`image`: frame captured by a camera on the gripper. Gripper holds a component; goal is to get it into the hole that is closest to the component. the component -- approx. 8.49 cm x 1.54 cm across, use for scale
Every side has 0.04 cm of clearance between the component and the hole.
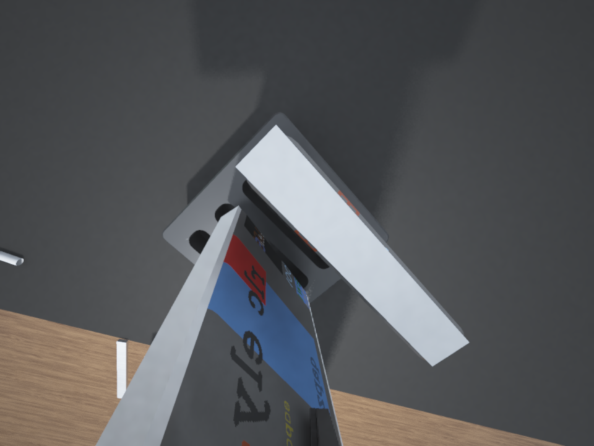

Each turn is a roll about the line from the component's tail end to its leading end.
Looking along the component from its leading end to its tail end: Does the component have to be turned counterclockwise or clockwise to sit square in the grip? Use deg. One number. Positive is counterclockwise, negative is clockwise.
31.2
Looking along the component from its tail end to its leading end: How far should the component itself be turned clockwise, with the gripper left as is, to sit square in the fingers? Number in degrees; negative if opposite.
31.2
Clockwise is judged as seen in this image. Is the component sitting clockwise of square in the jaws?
no
